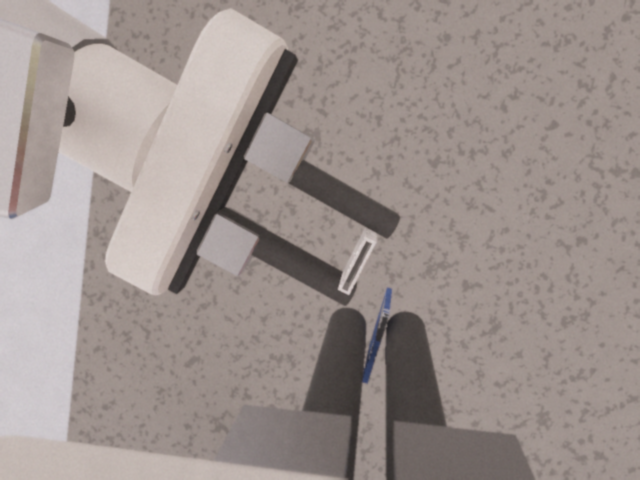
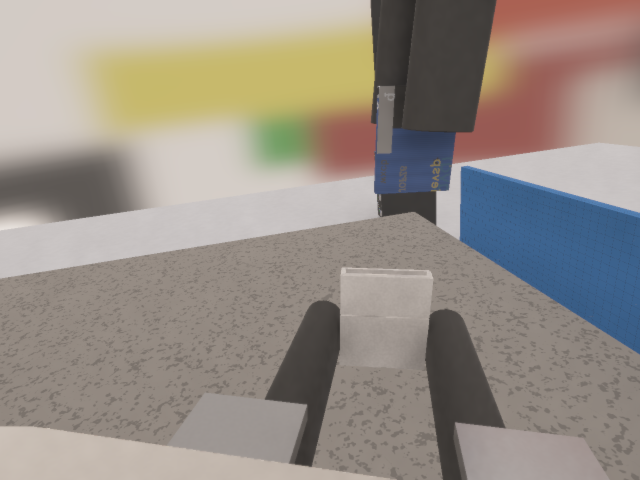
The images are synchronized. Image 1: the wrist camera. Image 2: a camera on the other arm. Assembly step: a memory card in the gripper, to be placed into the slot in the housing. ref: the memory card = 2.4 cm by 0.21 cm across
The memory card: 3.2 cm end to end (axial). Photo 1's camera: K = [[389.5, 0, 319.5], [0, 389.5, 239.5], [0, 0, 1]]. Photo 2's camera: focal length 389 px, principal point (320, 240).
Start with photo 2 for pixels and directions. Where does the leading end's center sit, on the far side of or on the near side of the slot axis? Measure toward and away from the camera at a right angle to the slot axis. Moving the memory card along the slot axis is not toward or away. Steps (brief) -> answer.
Photo 2: leading end at (411, 191), slot at (386, 272)
Photo 1: leading end at (380, 315), slot at (356, 266)
Let g be the gap along the axis, d the offset away from photo 2's camera, and s the offset to the right in photo 2
s ≈ 6.2 mm
In photo 2 it looks 26.3 mm out along the axis: 0.91 g + 0.42 d - 0.01 s = 26.3
In photo 1 it looks 12.9 mm across the axis (right is positive): 0.93 d - 0.38 s = 12.9
Solving: g = 21.4 mm, d = 16.4 mm
So: far side

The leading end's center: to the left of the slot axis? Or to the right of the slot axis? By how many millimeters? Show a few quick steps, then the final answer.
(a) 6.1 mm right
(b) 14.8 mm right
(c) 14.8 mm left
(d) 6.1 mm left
Leading end at (411, 191), slot at (386, 272)
Gap along the axis ≈ 21.5 mm
Pushed straight in, it lands at (406, 253)
Its miss has a component of 19.4 px right
Scale that way ≈ 3.16 px/mm
Offset = 19.4 / 3.16 = 6.1 mm
So: a

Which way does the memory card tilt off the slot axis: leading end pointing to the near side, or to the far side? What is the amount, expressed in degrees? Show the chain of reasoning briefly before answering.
Leading end at (411, 191)
10 mm back along its center line: (413, 160)
If it were straight, that would be at (413, 160)
The difference has a component of 0.4 px to the near side
At about 0.5 px/mm, that's 0.4 / 0.5 = 0.8 mm
Its rear end leans asin(0.8 / 10) = 5° that way, so its leading end points to the far side
So: 5° to the far side

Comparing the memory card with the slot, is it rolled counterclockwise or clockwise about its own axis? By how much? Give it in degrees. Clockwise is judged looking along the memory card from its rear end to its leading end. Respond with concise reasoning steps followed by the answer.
Across its leading end, its midline runs from (374, 193) to (447, 189)
Matched to the slot, that would run from (373, 191) to (449, 191)
So it's rolled about 10° counterclockwise
So: 10° counterclockwise

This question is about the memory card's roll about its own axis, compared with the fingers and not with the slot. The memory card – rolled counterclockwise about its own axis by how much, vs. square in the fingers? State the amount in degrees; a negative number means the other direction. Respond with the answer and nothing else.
-14
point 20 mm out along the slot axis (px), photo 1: (354, 279)
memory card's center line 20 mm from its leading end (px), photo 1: (377, 335)
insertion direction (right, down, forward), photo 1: [0.14, -0.20, 0.97]
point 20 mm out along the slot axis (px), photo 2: (389, 208)
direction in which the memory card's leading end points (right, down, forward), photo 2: [0.02, 0.91, 0.42]
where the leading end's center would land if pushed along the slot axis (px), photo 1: (380, 297)

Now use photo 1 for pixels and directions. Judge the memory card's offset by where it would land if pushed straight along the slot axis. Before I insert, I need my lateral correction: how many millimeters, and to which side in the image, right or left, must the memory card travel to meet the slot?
11.4 mm, left

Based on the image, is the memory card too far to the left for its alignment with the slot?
No
